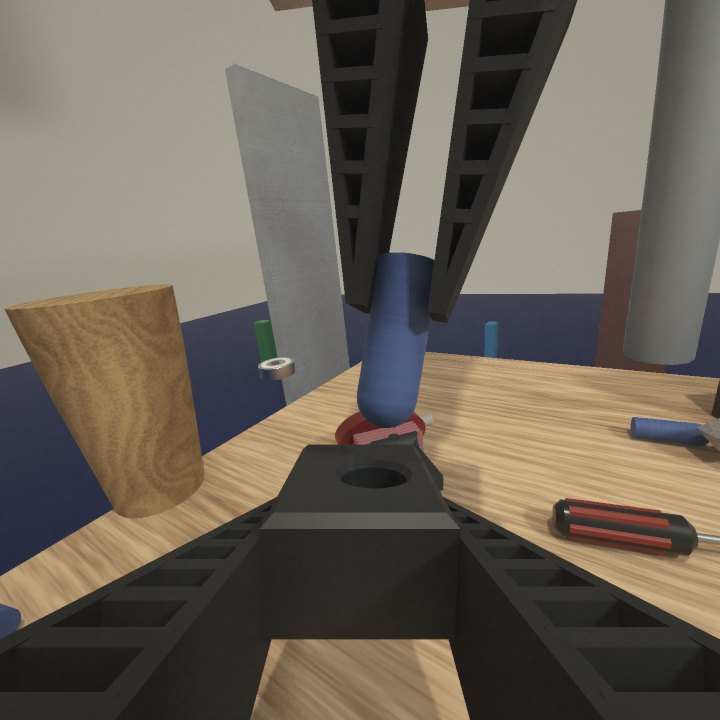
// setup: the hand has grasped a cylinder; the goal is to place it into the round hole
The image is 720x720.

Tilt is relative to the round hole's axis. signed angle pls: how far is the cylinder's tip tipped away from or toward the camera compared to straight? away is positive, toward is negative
-2°
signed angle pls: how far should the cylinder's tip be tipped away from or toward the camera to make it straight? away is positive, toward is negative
+2°
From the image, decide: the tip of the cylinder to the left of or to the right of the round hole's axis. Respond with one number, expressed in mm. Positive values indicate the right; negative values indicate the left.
1.8
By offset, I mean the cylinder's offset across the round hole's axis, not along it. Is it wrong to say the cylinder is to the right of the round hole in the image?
No
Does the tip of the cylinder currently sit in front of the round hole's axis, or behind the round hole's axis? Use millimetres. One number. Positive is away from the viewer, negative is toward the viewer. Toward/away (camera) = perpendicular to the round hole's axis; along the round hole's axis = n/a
-0.4
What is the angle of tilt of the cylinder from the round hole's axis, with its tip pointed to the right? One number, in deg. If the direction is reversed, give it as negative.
-9
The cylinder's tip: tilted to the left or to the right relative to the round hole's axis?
left
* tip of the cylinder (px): [381, 426]
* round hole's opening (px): [373, 472]
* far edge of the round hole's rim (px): [374, 461]
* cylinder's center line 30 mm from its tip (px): [403, 294]
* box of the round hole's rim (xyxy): [341, 462, 406, 485]
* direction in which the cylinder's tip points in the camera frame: [-0.16, 0.99, 0.02]
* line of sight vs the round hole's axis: 70°
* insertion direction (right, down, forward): [0.00, 1.00, 0.05]
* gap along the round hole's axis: 10.7 mm
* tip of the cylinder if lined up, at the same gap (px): [373, 426]
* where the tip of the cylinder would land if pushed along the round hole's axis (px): [381, 473]
